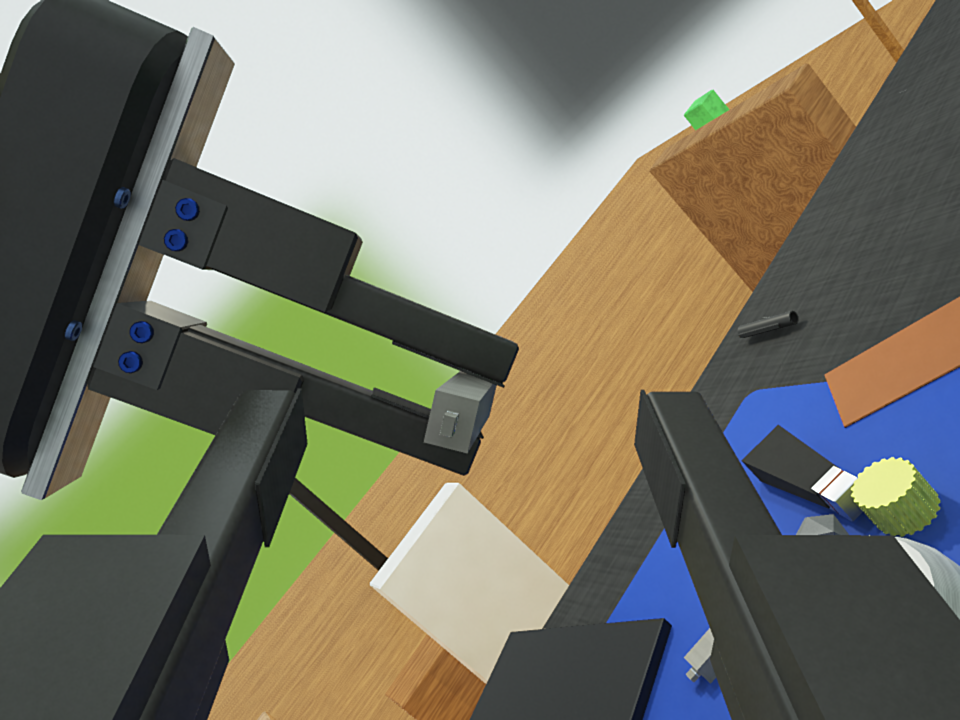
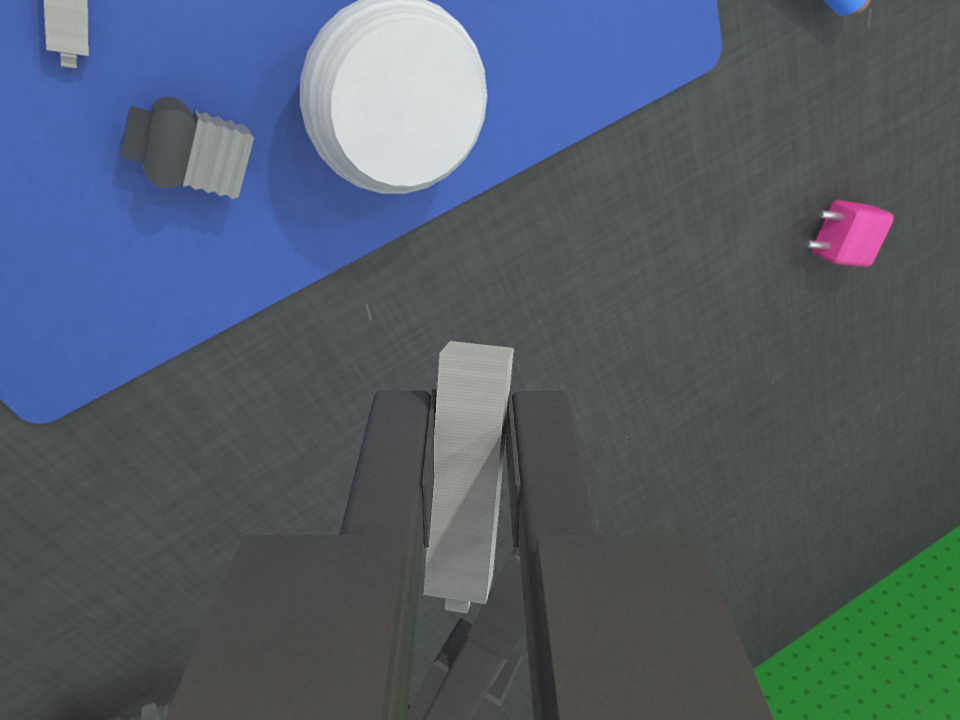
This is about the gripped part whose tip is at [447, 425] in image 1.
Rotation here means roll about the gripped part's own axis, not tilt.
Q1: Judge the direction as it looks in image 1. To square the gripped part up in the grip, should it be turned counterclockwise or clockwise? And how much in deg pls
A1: 9° clockwise
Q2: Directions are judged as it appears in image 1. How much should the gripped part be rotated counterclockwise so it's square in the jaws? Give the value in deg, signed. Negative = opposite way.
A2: -9
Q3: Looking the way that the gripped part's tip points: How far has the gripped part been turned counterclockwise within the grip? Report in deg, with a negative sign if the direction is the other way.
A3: -9
